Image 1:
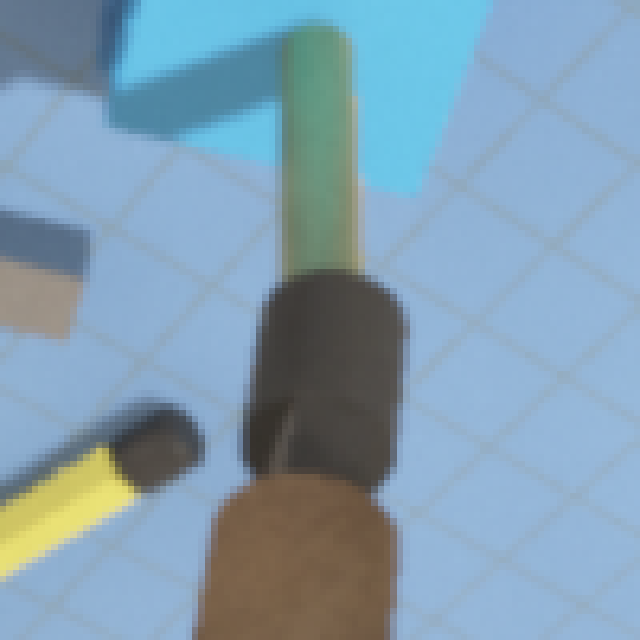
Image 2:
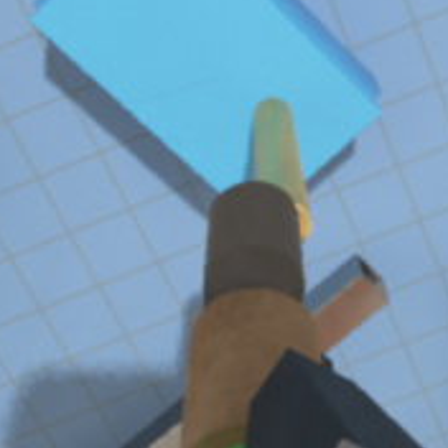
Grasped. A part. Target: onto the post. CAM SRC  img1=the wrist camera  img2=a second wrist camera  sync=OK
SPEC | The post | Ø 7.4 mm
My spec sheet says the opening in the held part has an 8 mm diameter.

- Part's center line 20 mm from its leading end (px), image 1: (311, 499)
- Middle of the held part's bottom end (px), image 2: (253, 218)
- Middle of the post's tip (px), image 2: (285, 227)
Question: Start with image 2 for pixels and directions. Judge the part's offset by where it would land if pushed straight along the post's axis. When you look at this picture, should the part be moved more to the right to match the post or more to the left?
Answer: right
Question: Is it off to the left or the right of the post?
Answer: left
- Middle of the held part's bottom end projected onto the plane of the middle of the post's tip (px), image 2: (253, 204)
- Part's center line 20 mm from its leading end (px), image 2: (254, 315)
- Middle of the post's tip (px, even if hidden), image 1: (322, 344)
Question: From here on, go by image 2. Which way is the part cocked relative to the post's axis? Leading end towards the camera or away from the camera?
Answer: Towards
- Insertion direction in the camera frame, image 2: [-0.07, -0.32, 0.95]
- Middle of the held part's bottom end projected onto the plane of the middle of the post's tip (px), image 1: (333, 290)
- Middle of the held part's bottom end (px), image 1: (334, 324)
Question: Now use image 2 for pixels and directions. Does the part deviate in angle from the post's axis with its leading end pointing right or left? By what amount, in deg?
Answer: 2 deg right
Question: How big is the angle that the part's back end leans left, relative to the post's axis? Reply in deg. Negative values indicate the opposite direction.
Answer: 2
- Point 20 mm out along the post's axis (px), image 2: (295, 305)
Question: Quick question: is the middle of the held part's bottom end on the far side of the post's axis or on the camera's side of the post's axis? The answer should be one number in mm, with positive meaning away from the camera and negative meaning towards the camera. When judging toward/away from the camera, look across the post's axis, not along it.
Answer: -4
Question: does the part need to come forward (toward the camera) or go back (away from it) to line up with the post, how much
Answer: back, 4 mm
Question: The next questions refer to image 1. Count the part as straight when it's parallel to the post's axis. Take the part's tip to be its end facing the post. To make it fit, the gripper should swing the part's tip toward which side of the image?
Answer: Left
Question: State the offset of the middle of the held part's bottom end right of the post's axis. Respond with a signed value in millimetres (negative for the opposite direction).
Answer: 1
